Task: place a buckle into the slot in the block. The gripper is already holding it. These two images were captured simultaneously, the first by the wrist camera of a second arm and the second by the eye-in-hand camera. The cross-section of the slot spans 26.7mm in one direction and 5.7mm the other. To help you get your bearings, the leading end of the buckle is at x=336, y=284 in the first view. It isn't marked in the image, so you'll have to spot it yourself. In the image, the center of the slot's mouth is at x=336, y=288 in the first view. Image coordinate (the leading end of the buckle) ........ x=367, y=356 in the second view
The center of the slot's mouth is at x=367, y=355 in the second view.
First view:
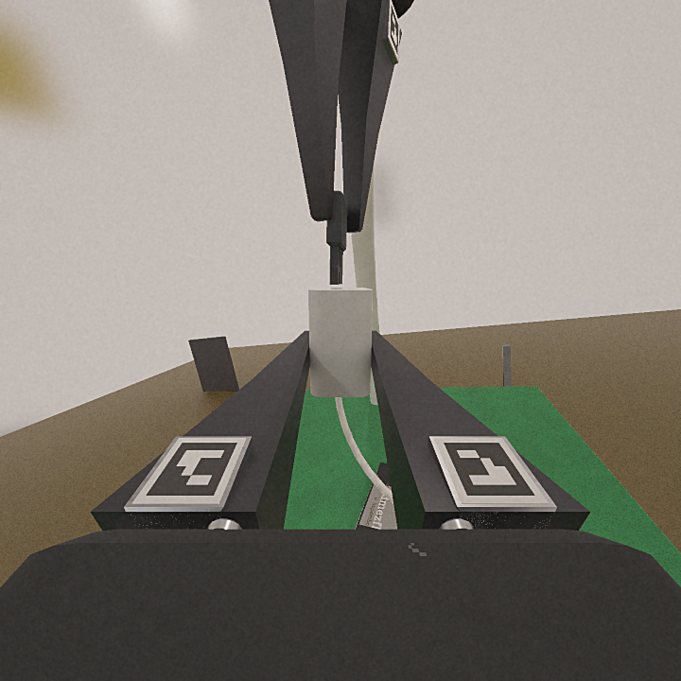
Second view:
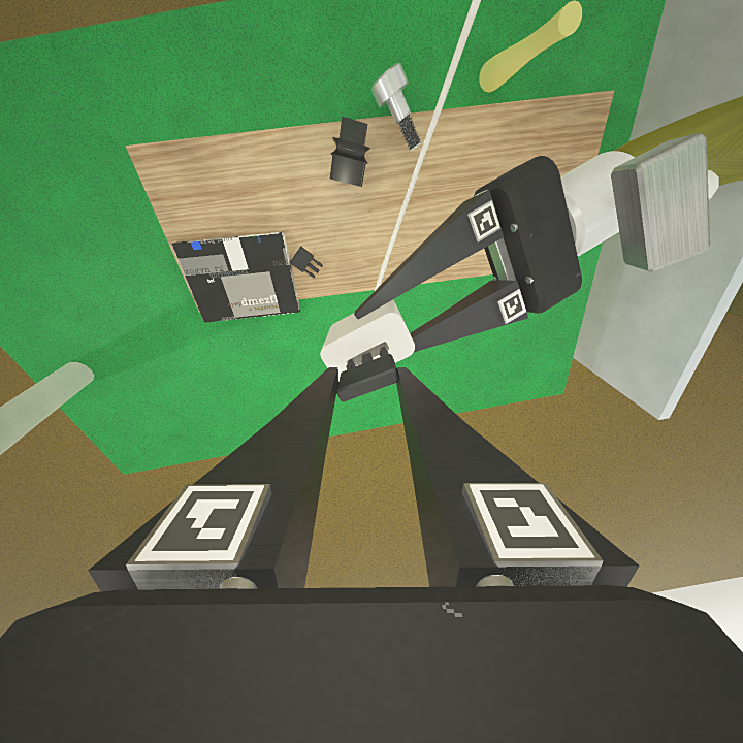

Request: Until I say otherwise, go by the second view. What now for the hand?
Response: Turn the buckle 6° counterclockwise, as seen from its back end. Then slide it straight in.
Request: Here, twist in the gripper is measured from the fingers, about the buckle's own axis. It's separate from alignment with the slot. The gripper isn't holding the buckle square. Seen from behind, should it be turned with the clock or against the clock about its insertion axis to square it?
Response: It should be turned with the clock.
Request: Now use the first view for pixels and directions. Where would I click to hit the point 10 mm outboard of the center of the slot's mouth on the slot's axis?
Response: x=336, y=268
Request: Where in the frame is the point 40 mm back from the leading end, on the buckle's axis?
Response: x=338, y=200
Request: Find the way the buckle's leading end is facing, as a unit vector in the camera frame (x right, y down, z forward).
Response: [-0.03, 0.98, 0.22]
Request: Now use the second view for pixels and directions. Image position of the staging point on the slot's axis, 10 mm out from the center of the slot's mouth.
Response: x=367, y=361
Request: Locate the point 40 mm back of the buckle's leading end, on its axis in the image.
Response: x=367, y=386
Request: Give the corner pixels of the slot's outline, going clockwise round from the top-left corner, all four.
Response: x=345, y=361, x=385, y=340, x=390, y=349, x=350, y=369
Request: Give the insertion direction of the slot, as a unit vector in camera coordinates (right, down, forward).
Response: [-0.02, -0.41, 0.91]
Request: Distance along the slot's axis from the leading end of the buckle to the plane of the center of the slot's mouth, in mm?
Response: 2.1 mm
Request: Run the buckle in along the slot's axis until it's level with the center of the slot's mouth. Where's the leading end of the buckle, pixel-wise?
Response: x=367, y=355
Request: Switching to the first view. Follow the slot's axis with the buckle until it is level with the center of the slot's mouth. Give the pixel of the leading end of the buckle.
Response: x=336, y=288
